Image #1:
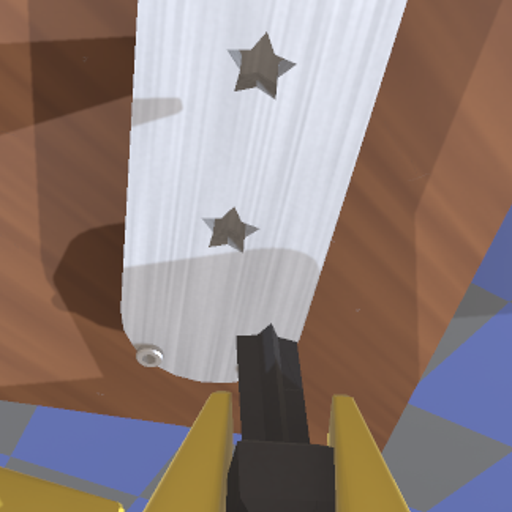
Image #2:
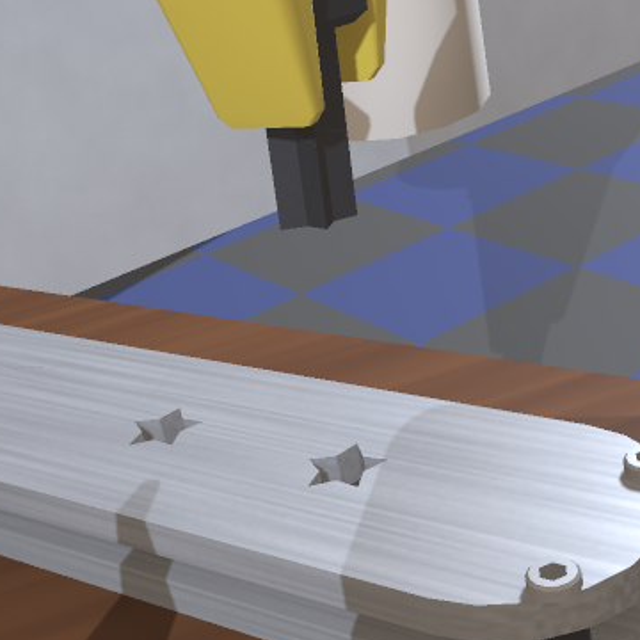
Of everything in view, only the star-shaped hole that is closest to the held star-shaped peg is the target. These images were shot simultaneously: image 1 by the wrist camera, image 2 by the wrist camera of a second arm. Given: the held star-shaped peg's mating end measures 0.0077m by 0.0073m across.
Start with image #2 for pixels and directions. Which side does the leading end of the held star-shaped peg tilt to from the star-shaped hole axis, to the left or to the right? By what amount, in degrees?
left, 4°
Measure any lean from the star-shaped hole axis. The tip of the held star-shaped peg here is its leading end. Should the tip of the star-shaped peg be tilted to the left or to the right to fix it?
The tip should be tilted to the right.
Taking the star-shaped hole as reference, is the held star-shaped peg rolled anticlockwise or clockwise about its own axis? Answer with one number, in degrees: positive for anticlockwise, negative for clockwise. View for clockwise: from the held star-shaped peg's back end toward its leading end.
-1
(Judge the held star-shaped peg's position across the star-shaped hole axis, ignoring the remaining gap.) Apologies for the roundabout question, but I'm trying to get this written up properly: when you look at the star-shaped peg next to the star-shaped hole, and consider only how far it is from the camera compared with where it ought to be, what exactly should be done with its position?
Move it closer to the camera
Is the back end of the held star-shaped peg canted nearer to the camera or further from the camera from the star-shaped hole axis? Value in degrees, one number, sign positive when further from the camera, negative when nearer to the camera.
5
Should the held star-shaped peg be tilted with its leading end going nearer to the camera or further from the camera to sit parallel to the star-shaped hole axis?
further
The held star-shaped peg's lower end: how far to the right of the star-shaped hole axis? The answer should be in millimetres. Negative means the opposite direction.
2.3
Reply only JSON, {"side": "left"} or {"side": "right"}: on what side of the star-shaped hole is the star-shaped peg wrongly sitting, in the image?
{"side": "right"}
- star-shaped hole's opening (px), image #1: (229, 231)
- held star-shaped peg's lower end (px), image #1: (264, 345)
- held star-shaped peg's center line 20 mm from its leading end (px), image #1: (276, 482)
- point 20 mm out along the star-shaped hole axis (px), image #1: (218, 325)
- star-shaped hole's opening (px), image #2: (343, 466)
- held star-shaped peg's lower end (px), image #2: (315, 219)
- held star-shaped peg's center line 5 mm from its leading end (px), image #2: (308, 168)
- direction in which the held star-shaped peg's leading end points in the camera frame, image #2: [0.11, 0.91, 0.40]
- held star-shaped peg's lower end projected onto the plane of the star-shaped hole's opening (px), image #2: (360, 435)
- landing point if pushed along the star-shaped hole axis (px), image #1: (270, 227)
